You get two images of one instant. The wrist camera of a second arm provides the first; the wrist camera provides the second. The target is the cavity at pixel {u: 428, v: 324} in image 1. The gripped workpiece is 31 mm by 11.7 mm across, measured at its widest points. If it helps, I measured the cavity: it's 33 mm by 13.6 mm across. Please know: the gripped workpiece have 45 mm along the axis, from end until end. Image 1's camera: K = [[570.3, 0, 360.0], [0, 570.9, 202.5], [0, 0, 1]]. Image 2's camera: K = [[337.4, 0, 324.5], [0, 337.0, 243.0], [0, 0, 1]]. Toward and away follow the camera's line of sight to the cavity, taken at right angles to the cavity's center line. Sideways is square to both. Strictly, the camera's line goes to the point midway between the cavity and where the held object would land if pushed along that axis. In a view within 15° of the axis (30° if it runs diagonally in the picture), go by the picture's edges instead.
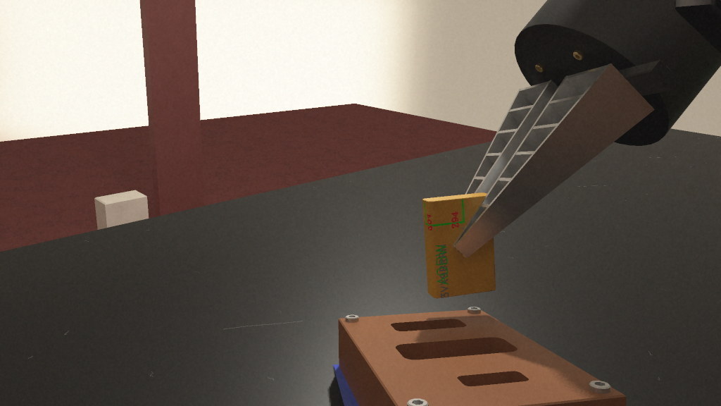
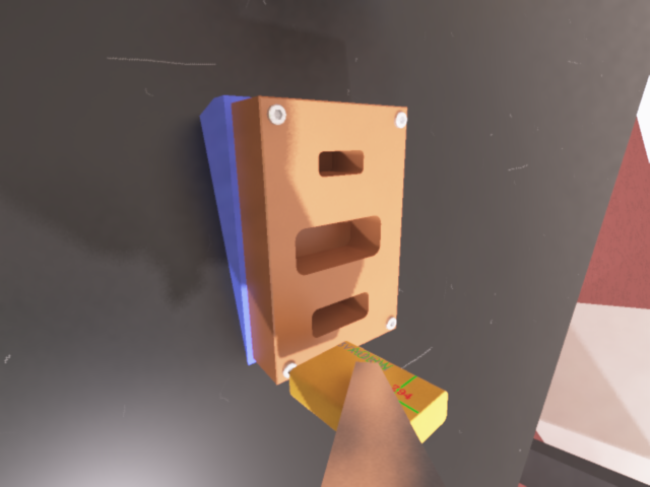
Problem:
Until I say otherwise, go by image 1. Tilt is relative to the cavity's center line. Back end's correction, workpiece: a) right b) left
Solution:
a

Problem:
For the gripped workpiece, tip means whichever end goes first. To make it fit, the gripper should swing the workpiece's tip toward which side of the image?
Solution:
Left

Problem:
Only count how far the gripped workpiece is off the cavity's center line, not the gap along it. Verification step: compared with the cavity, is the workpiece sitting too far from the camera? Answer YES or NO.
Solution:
YES

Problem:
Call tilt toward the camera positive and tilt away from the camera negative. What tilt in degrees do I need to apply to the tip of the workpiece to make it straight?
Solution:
+5°

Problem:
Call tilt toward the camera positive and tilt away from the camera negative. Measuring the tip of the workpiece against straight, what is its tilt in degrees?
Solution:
-5°

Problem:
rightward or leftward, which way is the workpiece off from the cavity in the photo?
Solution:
rightward

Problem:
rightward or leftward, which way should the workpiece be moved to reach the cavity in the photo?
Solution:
leftward

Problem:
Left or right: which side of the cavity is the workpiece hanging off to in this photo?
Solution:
right
